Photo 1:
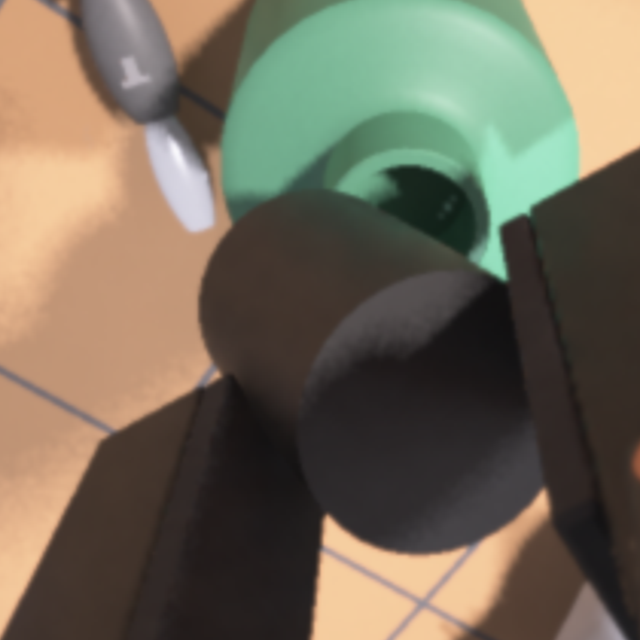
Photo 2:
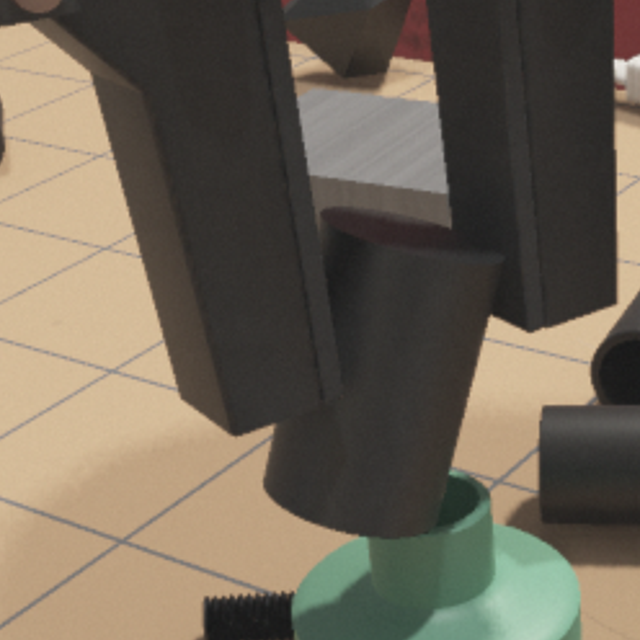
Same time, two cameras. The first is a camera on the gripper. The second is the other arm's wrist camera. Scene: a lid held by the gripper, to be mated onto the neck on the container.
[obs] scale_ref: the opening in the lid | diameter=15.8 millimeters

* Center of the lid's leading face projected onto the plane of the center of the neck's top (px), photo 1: [311, 283]
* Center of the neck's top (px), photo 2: [427, 500]
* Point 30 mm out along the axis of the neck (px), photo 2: [405, 252]
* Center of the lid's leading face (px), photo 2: [350, 502]
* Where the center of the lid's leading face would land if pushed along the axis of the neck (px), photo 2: [353, 529]
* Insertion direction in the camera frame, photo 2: [0.05, 0.83, 0.56]
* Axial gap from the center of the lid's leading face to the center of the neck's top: 4 mm
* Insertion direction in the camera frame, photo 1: [-0.04, -0.45, 0.89]
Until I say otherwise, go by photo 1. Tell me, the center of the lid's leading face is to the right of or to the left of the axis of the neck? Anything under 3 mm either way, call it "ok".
Left
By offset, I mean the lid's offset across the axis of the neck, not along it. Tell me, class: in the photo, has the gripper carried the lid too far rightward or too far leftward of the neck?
It has carried it too far leftward.
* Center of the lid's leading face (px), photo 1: [310, 301]
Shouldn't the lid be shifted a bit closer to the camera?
Yes
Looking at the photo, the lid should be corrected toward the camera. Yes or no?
Yes
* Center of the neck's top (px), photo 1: [407, 229]
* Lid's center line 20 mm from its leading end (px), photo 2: [391, 328]
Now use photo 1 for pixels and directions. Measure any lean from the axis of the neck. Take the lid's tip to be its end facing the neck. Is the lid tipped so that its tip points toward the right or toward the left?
Its tip points toward the left.
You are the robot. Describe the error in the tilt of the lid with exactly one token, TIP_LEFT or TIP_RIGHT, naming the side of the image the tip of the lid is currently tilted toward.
TIP_LEFT
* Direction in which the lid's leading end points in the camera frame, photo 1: [-0.35, -0.25, 0.90]
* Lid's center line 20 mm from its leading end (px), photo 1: [389, 370]
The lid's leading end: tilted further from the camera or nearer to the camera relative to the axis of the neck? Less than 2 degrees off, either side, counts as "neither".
Further
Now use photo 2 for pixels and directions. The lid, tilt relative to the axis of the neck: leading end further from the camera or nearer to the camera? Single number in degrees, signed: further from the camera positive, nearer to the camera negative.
-10
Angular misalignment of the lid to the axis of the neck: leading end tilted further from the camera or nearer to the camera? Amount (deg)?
10 degrees nearer
